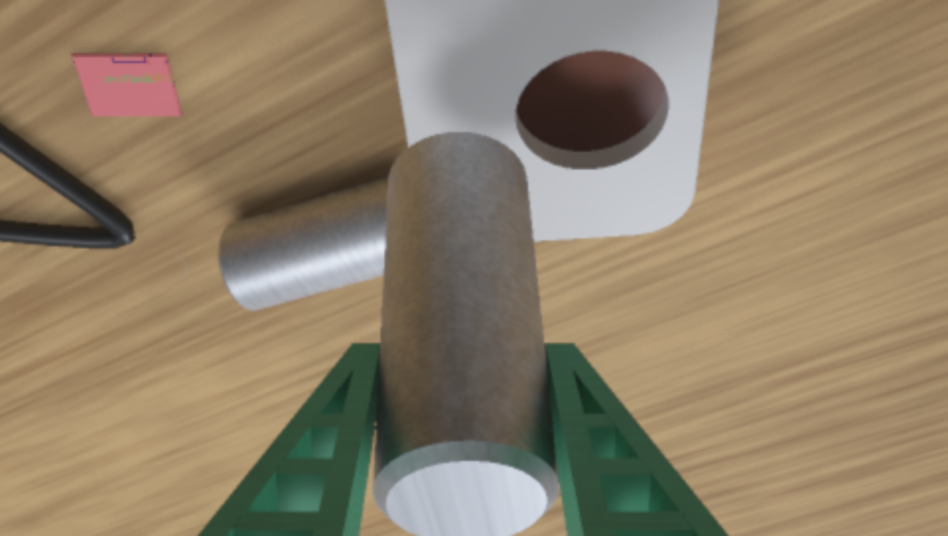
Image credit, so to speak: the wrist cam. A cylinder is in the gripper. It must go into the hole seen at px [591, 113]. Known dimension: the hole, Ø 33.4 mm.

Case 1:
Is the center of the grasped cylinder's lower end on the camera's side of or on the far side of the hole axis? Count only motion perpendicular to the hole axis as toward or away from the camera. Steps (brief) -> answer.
Leading end at (457, 178), hole at (591, 113)
Gap along the axis ≈ 22.3 mm
Pushed straight in, it lands at (457, 108)
Its miss has a component of 17.6 px towards the camera
Scale that way ≈ 3.58 px/mm
Offset = 17.6 / 3.58 = 4.9 mm
Answer: camera's side
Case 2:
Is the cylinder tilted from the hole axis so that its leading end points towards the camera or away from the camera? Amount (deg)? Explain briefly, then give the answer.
If it were straight, the cylinder would be seen about 43° from end-on
It's seen about 42° from end-on
Its back end leans 43 - 42 = 1° towards the camera, so its leading end points away from the camera
Answer: 1° away
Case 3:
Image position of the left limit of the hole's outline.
(515, 120)
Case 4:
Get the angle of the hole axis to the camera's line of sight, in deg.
40
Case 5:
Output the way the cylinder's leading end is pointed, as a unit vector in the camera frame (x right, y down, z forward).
[-0.02, -0.69, 0.72]
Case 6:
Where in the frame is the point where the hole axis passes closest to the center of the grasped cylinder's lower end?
(603, 183)
